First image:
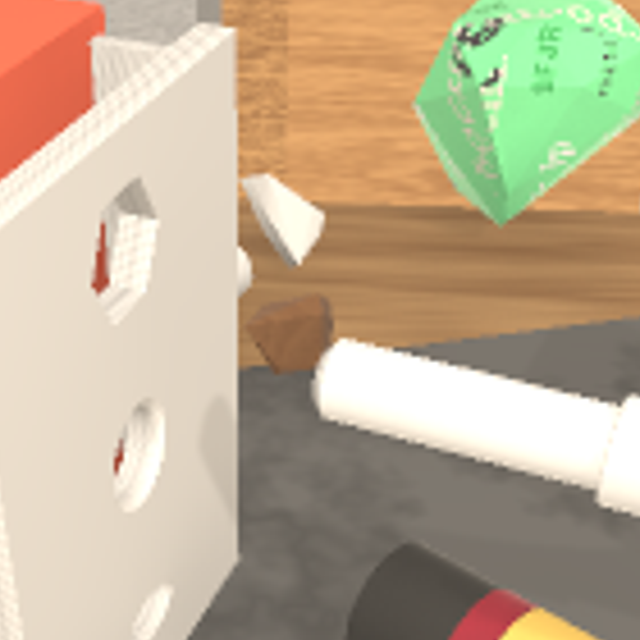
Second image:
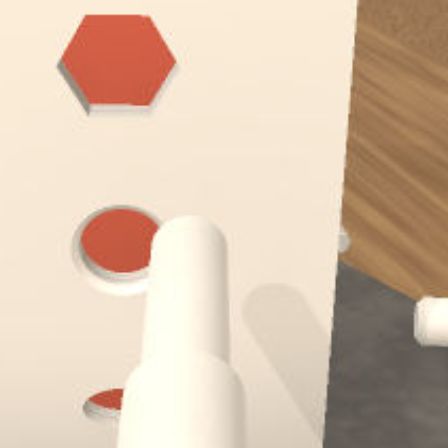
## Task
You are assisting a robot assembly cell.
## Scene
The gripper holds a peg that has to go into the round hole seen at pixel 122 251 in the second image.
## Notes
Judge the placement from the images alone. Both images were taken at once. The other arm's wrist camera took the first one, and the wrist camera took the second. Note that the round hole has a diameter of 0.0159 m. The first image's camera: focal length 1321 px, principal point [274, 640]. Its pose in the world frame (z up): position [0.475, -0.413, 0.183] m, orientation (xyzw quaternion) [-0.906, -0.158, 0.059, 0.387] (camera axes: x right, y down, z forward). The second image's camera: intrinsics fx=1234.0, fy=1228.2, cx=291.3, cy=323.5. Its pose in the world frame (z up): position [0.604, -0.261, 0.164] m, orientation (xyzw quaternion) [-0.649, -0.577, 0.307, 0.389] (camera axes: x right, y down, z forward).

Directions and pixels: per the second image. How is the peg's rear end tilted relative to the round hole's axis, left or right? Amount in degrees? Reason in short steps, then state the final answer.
Tip at [189, 245]
50 mm back along its center line: [183, 423]
If it were straight, that would be at [203, 424]
The difference has a component of 19.4 px left
At about 7.93 px/mm, that's 19.4 / 7.93 = 2.4 mm
Its rear end leans asin(2.4 / 50) = 3° that way, so its tip points right
Final answer: Left, 3°
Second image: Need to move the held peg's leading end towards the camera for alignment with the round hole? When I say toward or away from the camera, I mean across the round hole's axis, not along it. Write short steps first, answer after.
The second image: tip at [189, 245], round hole at [122, 251]
The first image: tip at [324, 376], round hole at [140, 455]
Let g be the gap along the axis, d the offset away from the second image's camera, and s the offset to the right in the second image
s ≈ 11.5 mm
In the second image it looks -1.3 mm out along the axis: 0.46 g + 0.89 d - 0.05 s = -1.3
In the first image it looks 24.3 mm out along the axis: 0.92 g + 0.25 d + 0.29 s = 24.3
Solving: g = 26.8 mm, d = -14.7 mm
Final answer: No
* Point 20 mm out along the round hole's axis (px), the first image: [255, 485]
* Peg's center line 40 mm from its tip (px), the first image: [580, 441]
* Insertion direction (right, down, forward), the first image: [-0.93, -0.27, 0.26]
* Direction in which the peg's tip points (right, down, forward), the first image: [-0.91, -0.29, 0.29]
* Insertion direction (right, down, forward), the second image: [-0.11, -0.51, 0.85]
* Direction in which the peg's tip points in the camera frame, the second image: [-0.06, -0.51, 0.86]
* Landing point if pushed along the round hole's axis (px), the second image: [184, 177]
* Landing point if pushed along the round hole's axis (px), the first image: [166, 339]
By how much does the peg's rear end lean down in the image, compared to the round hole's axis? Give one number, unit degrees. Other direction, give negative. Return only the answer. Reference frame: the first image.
1
